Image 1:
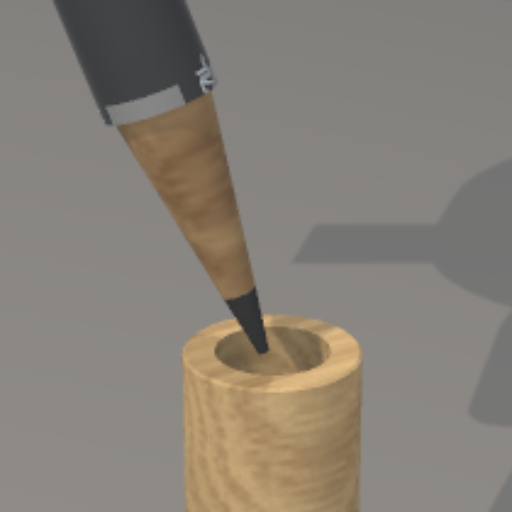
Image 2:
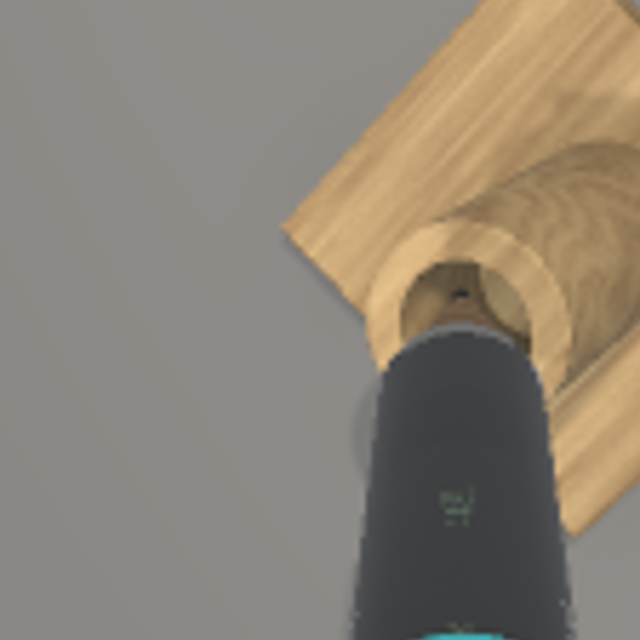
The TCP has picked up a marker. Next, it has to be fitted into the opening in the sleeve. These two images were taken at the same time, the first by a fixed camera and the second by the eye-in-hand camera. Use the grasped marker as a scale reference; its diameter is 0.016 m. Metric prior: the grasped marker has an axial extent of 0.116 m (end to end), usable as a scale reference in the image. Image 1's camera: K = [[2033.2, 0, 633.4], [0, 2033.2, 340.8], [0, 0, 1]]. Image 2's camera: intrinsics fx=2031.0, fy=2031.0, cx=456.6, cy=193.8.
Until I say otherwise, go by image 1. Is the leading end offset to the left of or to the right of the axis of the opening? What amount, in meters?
left, 0.0013 m
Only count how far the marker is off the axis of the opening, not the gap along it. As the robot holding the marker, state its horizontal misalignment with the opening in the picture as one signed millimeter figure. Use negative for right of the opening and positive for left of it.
+1.3 mm
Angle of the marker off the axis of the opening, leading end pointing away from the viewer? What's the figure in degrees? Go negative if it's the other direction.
-6
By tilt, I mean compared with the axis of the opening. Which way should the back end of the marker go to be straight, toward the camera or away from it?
Toward the camera, by 6°.
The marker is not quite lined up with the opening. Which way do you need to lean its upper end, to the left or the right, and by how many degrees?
To the right, 21°
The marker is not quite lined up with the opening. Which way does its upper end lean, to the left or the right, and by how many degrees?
To the left, 21°
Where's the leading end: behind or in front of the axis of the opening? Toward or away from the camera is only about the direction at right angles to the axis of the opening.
in front
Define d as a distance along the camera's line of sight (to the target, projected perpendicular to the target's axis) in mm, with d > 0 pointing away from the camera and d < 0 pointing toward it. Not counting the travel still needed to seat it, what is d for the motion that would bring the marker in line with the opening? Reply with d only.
4.3
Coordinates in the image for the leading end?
(263, 351)
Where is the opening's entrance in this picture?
(273, 350)
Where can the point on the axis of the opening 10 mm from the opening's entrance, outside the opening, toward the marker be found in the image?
(273, 285)
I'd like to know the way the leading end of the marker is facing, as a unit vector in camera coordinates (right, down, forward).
[0.30, 0.88, 0.36]
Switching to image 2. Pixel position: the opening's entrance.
(464, 329)
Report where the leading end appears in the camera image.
(460, 295)
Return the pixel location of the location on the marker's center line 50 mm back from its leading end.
(461, 447)
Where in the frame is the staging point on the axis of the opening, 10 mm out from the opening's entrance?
(431, 352)
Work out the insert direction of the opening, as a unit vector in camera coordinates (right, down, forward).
[0.37, -0.20, 0.91]
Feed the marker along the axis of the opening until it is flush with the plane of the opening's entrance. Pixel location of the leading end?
(466, 291)
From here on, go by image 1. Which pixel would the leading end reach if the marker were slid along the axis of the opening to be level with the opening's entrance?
(263, 363)
